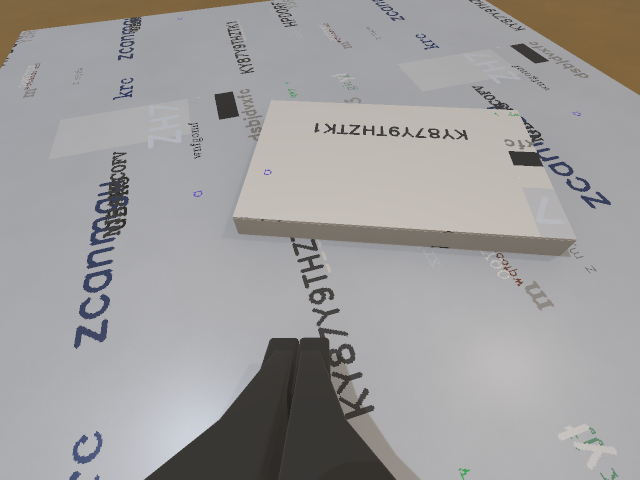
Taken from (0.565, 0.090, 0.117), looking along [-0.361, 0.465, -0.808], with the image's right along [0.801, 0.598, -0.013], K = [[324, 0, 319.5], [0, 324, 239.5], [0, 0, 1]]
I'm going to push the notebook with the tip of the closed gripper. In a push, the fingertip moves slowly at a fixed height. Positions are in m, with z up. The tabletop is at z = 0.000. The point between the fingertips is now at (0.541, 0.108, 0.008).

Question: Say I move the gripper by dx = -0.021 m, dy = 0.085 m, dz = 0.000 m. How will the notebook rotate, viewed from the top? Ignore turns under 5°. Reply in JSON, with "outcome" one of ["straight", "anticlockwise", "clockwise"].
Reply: {"outcome": "straight"}

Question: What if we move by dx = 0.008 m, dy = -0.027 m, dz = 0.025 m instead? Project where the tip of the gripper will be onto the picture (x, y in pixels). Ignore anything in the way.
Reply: (243, 463)

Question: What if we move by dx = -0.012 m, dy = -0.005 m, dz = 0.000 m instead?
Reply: (262, 355)
